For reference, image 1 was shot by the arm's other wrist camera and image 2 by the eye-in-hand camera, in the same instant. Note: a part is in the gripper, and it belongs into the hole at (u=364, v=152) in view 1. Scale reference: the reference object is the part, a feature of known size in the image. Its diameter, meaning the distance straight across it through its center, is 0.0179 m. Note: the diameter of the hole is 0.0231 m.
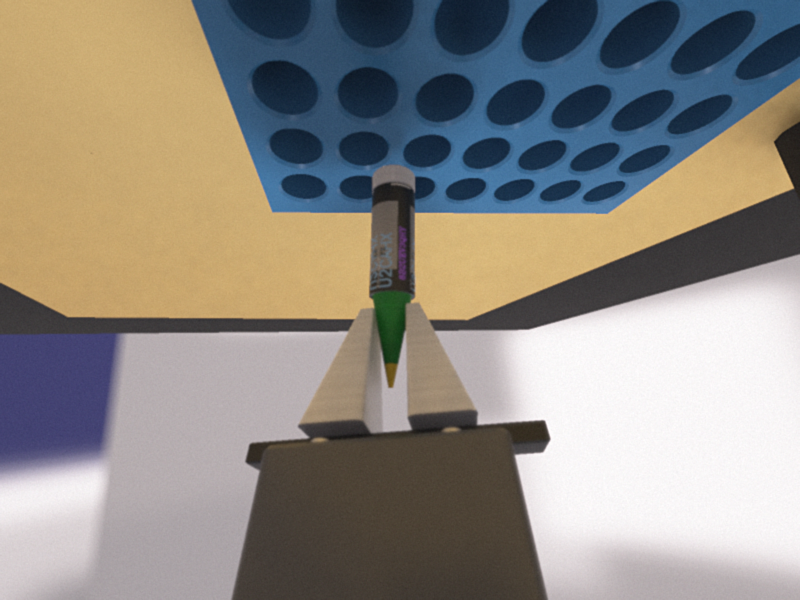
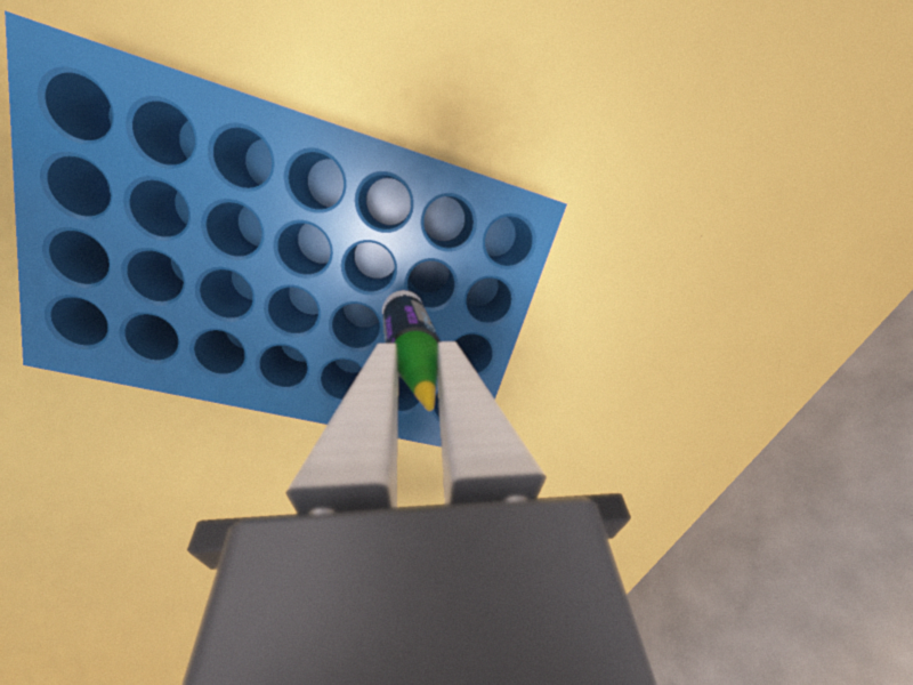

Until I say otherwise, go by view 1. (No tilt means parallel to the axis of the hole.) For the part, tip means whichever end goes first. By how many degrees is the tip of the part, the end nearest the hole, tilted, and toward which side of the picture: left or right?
5° to the right
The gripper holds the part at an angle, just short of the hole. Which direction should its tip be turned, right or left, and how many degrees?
Left, 5 degrees
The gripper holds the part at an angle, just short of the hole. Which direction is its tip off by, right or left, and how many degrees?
Right, 5 degrees
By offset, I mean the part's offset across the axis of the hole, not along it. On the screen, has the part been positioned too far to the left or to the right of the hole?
It has been positioned too far to the right.
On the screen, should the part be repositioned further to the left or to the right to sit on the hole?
It should be repositioned further to the left.
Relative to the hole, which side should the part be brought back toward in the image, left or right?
Left
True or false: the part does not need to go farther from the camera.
False
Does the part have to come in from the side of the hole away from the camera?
No
